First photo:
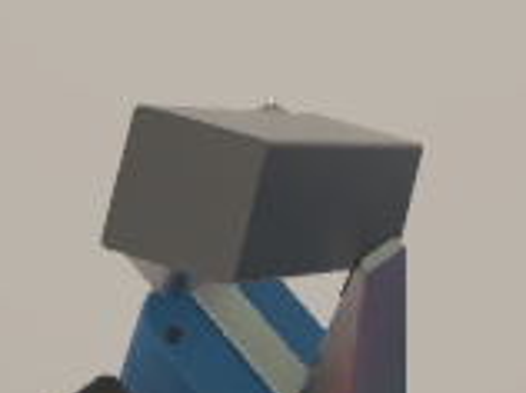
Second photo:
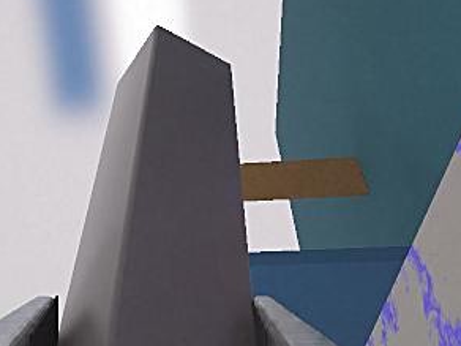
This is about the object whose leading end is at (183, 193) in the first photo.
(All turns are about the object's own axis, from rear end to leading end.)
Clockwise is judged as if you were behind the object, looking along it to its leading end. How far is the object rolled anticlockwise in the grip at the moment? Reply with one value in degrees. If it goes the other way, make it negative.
-31

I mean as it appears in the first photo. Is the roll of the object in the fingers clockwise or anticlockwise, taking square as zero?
Anticlockwise

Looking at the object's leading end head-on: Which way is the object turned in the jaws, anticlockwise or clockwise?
Anticlockwise
